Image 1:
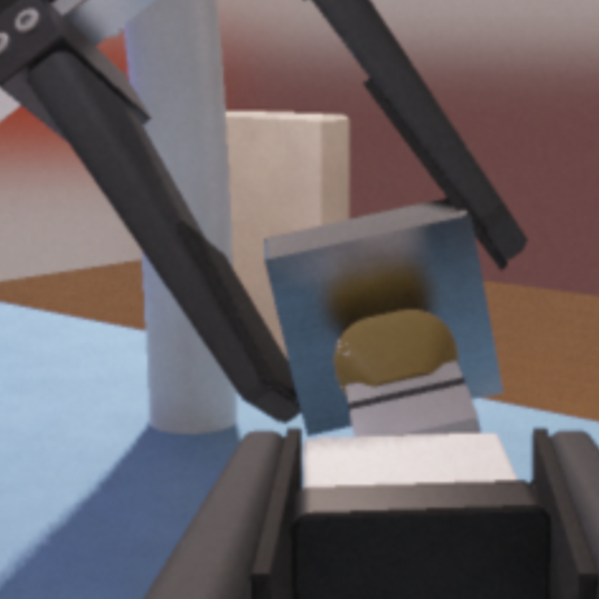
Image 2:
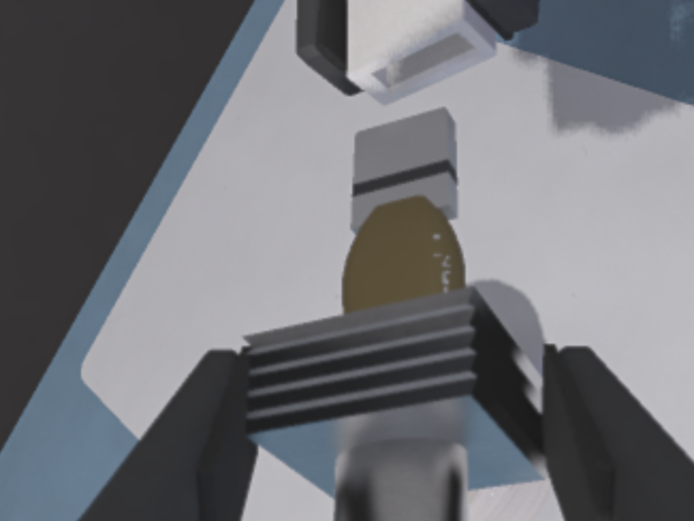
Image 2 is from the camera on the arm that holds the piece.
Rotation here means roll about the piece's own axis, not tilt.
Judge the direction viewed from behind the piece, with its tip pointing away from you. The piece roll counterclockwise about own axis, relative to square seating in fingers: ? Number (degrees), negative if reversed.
25
